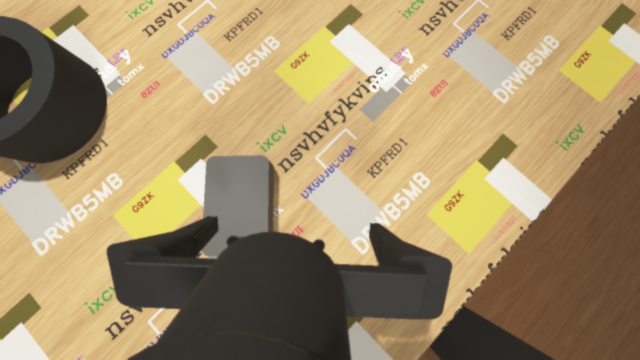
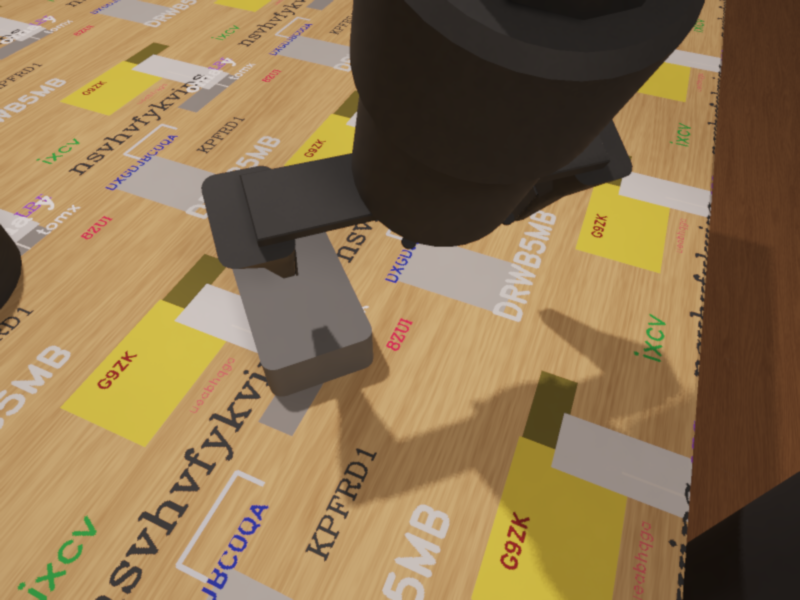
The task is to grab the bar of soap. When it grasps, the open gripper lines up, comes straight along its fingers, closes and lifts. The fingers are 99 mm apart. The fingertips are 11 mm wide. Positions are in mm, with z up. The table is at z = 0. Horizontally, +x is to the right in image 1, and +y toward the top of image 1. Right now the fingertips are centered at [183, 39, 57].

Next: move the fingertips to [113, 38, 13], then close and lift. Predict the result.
It's held firmly, and lifts cleanly.

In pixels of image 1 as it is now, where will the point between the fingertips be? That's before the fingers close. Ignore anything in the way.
[214, 227]

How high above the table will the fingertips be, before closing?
13 mm

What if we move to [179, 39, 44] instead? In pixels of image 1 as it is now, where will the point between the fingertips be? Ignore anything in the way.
[289, 226]

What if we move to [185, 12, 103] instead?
[287, 290]

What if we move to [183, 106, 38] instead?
[297, 138]

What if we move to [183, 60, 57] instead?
[294, 194]

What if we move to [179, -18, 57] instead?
[286, 320]

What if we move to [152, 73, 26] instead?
[260, 183]

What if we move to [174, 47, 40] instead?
[284, 214]

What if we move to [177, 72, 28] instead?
[290, 183]
